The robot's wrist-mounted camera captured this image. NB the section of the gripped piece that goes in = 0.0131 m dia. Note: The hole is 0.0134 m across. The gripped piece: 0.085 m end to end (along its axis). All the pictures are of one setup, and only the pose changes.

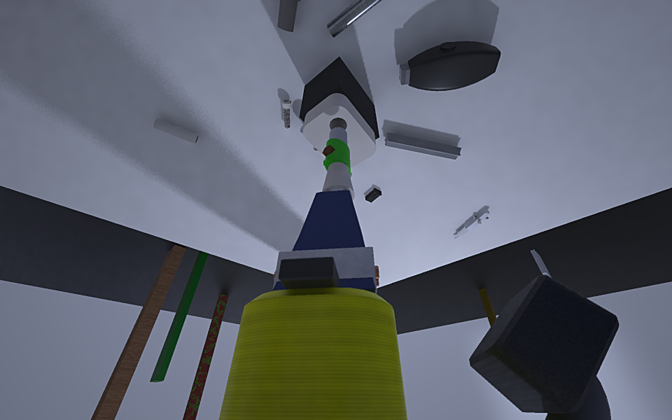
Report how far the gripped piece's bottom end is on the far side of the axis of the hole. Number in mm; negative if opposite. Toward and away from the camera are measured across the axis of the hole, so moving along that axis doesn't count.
0.0
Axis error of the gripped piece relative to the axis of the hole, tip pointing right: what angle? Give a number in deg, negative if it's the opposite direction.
0
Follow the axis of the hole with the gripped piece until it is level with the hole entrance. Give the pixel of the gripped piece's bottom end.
(338, 125)

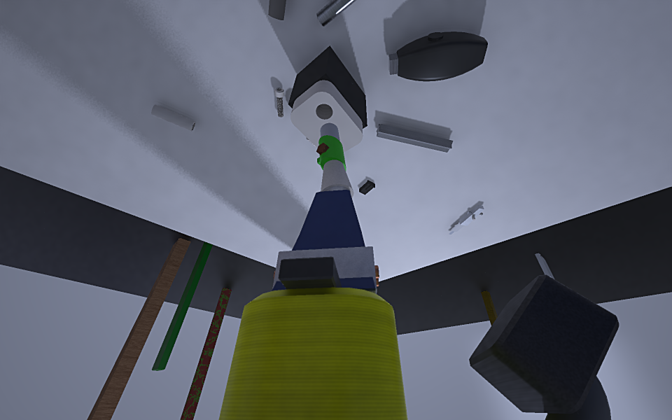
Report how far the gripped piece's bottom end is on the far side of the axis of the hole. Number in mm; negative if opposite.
-0.9
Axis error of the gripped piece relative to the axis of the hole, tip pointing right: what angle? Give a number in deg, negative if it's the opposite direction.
-8
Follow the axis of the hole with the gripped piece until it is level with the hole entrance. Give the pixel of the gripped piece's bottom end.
(330, 111)

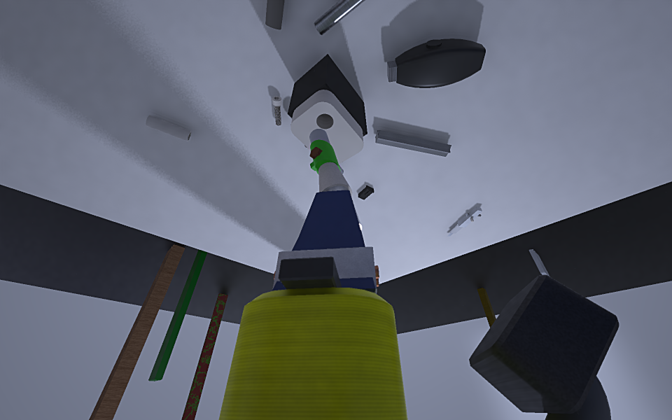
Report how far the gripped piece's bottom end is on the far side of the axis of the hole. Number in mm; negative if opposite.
+1.1
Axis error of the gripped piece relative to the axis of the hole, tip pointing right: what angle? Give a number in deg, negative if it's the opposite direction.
-13
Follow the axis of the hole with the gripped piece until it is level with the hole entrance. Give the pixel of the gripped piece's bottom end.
(319, 122)
